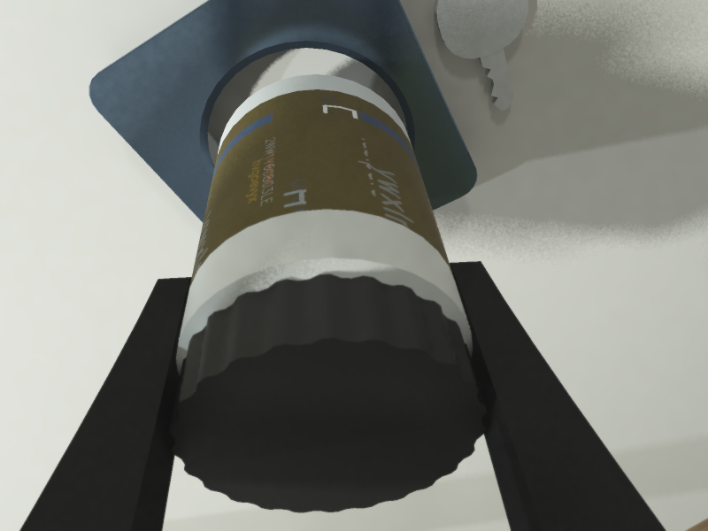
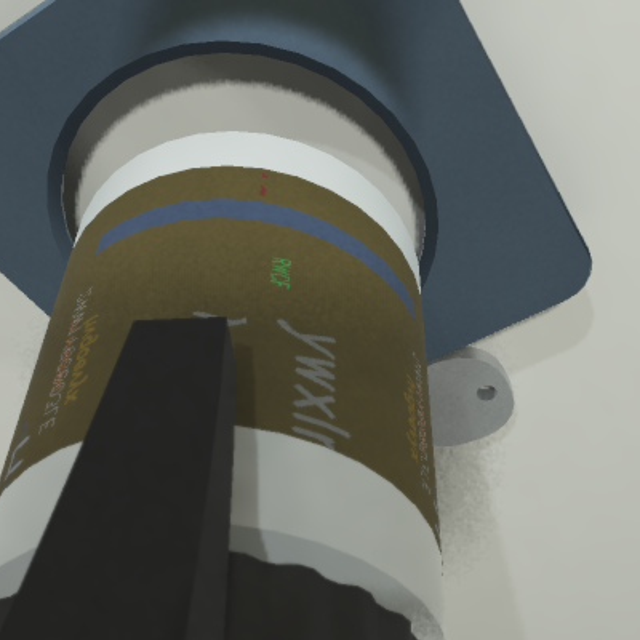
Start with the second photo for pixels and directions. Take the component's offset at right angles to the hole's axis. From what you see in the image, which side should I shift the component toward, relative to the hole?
The left

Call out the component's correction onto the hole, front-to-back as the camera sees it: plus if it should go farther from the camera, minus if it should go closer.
-1 mm

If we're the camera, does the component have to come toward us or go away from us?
toward us
